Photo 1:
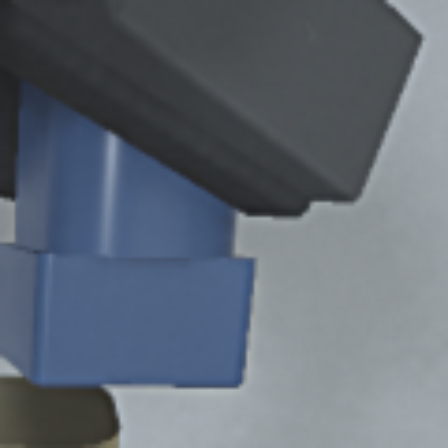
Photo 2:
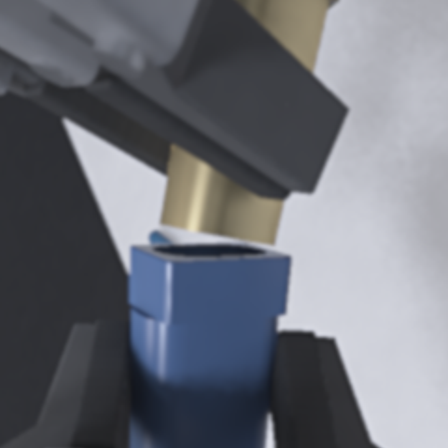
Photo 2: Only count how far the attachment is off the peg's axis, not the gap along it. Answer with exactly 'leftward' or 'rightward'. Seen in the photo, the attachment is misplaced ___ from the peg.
leftward

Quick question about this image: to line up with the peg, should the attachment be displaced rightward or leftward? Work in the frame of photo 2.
It should be displaced rightward.

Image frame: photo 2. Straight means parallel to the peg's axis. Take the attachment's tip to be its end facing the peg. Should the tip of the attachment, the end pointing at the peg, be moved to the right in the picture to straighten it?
Yes

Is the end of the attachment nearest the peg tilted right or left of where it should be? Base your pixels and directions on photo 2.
left

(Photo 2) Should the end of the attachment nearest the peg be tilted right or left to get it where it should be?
right

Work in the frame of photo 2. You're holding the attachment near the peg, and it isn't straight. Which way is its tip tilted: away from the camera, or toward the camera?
toward

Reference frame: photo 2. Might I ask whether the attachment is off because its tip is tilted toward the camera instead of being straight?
Yes

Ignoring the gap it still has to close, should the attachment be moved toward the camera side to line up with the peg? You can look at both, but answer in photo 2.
Yes

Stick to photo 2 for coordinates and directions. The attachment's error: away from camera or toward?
Away from the camera.
